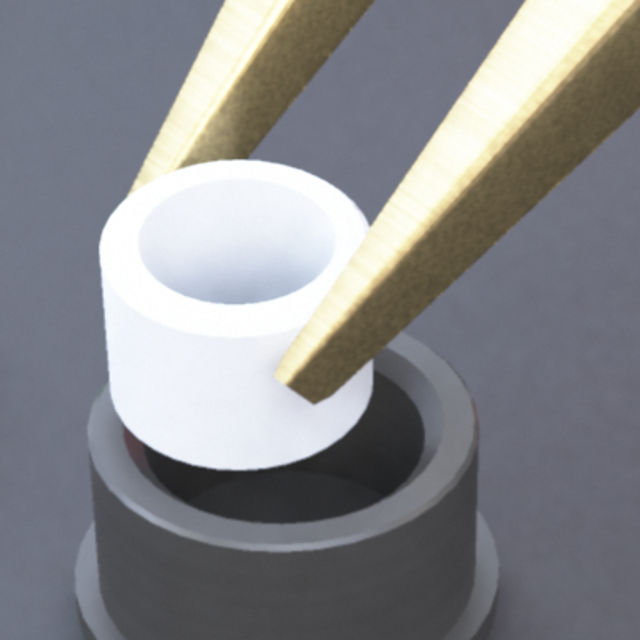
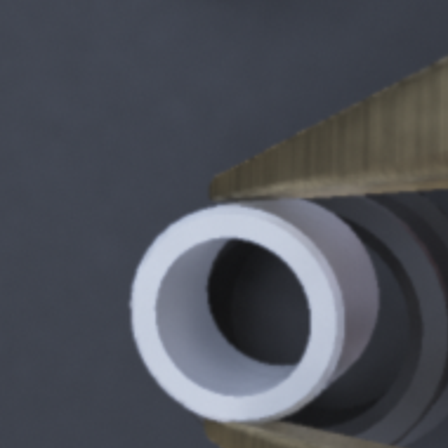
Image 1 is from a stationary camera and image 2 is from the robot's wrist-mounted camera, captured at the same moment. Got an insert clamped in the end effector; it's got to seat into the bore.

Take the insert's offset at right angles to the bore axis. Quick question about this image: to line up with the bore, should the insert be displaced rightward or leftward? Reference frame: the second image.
It should be displaced rightward.
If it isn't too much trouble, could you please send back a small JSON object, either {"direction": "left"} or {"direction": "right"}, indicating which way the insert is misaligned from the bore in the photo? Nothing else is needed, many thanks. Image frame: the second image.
{"direction": "left"}
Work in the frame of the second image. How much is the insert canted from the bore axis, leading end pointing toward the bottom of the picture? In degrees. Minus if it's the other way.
-4
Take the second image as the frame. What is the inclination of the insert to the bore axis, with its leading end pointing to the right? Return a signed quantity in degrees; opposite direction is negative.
+3
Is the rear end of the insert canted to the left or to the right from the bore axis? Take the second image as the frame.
left
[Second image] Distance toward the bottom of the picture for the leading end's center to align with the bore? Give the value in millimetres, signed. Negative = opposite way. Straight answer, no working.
+3.8
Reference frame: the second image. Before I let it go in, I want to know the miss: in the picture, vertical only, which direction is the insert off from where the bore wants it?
Up
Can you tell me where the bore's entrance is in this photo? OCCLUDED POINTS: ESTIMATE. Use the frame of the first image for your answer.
(284,420)
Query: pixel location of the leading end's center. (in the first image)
(242,379)
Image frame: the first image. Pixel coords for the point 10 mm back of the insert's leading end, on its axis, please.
(238,287)
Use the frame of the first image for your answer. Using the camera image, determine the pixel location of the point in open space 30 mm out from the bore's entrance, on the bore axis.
(276,116)
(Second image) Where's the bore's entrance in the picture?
(295,327)
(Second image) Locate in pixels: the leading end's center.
(276,294)
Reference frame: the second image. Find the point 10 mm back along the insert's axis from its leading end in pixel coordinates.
(246,309)
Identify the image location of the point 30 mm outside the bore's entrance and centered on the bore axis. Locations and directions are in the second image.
(214,364)
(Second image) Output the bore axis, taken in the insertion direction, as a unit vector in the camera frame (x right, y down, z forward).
[0.48, -0.06, 0.88]
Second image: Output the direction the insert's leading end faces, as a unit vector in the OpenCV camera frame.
[0.52, -0.12, 0.85]
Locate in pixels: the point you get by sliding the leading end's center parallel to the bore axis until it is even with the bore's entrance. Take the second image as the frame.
(282,292)
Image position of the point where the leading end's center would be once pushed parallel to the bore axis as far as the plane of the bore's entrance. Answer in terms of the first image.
(243,404)
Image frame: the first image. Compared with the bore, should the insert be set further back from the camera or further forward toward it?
Further forward
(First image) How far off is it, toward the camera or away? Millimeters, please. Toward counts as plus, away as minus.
-2.4 mm
